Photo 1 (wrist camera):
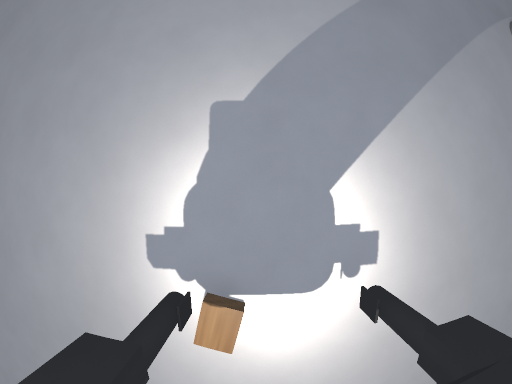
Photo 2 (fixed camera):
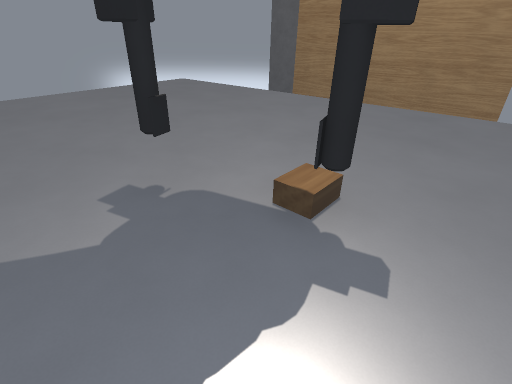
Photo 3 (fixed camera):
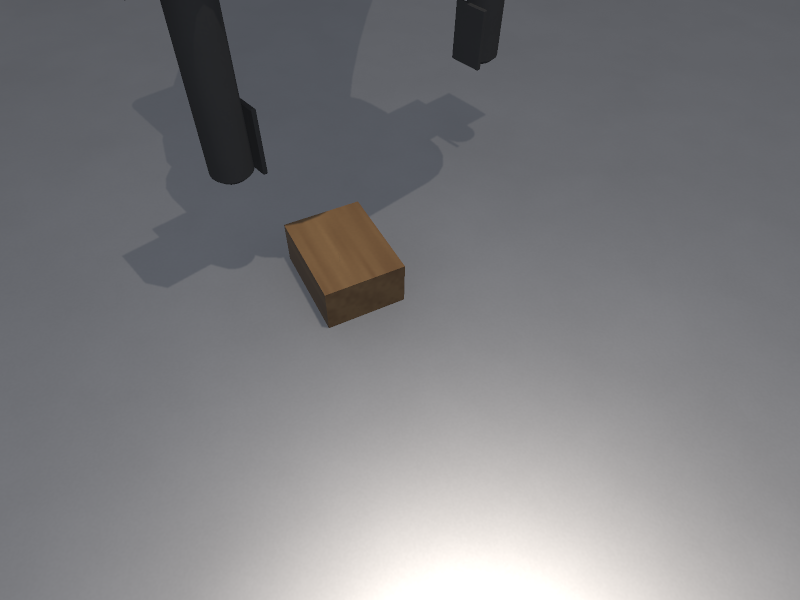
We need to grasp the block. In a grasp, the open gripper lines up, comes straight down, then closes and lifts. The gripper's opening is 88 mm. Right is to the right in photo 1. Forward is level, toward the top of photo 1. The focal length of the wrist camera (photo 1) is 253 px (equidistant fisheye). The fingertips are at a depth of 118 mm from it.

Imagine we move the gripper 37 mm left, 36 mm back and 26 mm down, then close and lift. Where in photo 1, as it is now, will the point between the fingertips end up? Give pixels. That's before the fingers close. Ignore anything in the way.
(216, 336)

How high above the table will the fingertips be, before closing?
8 mm

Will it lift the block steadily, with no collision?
Yes

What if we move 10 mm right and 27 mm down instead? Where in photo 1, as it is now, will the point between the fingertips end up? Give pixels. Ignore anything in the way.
(291, 285)

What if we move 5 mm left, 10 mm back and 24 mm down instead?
(265, 303)

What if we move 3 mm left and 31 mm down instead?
(268, 283)

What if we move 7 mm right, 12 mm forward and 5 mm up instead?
(294, 283)

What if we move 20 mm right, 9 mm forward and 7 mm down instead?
(315, 281)

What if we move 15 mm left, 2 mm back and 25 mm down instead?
(248, 289)
